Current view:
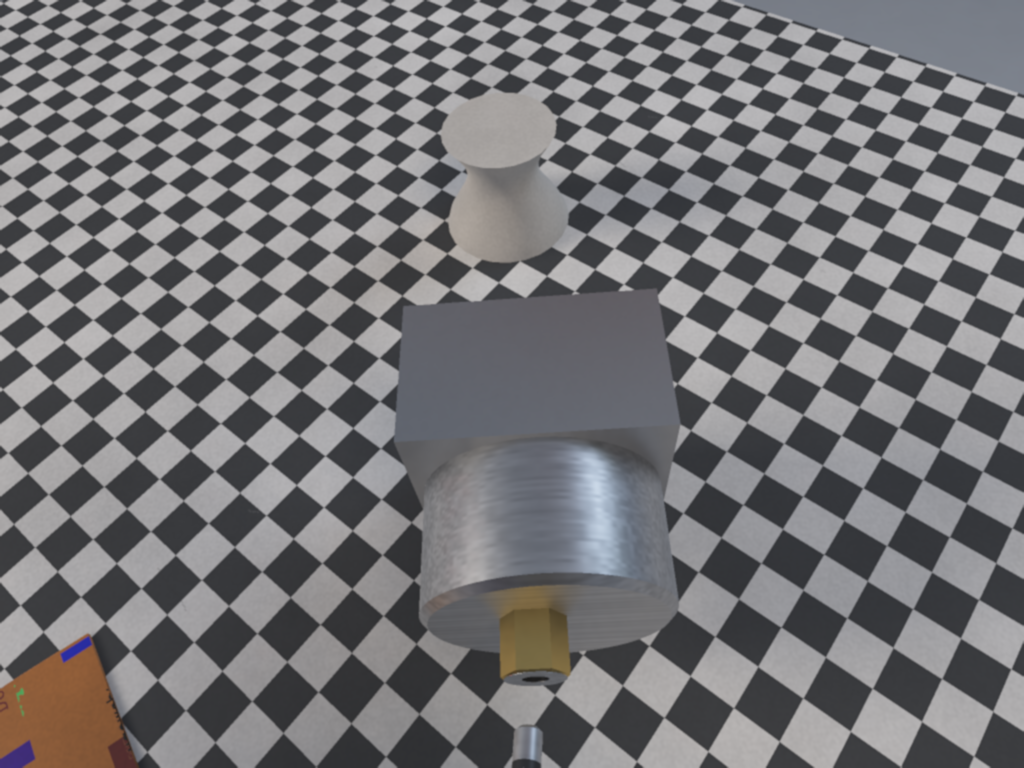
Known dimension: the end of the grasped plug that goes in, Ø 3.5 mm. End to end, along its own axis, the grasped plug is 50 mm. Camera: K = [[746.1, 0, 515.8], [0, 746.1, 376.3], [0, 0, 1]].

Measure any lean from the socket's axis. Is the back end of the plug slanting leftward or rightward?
It slants leftward.
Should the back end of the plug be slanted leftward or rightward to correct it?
It should be slanted rightward.
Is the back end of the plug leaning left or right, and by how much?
Left, 6°
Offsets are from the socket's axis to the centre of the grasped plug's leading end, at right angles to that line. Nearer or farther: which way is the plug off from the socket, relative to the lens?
Nearer
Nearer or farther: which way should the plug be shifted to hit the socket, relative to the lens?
Farther
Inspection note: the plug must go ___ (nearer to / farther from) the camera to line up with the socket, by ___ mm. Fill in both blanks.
Farther from, 7.9 mm
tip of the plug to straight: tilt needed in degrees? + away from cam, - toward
-13°
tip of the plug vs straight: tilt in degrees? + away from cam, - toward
+13°
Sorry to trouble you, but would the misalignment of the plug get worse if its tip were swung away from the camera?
Yes
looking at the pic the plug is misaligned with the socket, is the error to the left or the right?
to the left
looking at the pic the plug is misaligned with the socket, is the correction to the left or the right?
to the right
